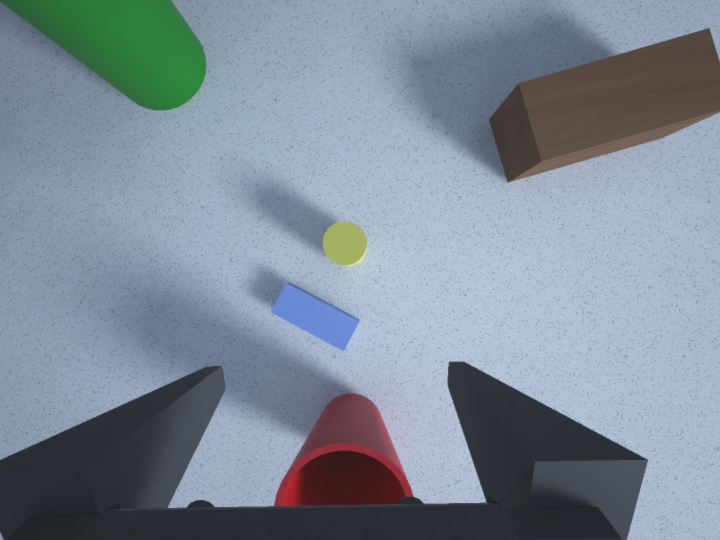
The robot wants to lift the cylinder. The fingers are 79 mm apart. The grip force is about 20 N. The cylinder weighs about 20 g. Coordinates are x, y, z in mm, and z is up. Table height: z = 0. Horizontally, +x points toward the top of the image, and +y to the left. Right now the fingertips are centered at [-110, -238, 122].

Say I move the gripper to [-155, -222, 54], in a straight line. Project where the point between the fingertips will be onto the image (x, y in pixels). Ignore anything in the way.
[318, 413]

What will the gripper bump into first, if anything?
The cup
